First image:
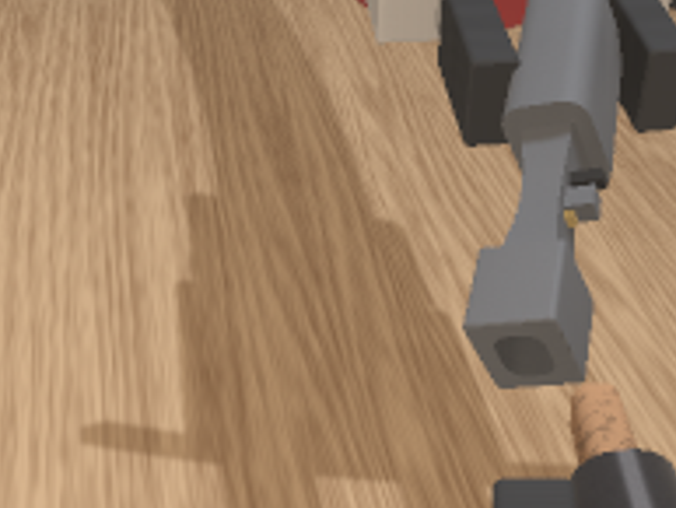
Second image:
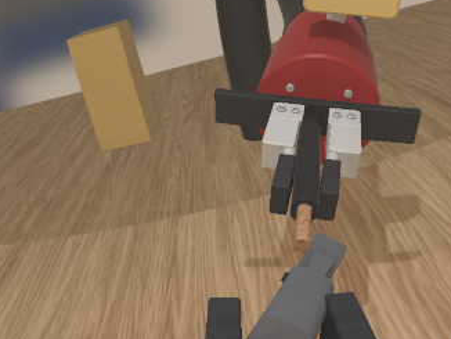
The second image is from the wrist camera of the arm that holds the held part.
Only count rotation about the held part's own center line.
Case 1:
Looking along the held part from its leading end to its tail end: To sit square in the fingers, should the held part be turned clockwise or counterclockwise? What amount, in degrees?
clockwise, 26°
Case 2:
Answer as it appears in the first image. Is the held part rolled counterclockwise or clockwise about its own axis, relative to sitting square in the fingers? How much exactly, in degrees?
counterclockwise, 26°
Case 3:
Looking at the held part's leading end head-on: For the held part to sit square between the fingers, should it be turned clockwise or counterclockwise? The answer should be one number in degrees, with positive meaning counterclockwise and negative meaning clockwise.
-26
